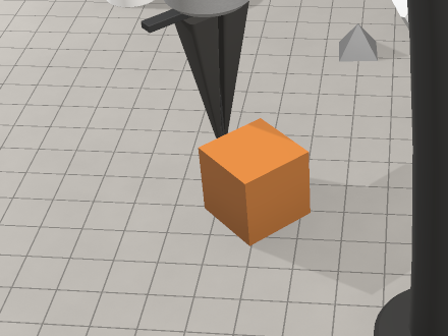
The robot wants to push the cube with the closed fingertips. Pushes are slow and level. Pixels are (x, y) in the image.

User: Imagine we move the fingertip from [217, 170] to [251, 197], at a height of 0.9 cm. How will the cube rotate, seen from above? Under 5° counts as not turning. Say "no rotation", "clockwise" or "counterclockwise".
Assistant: no rotation
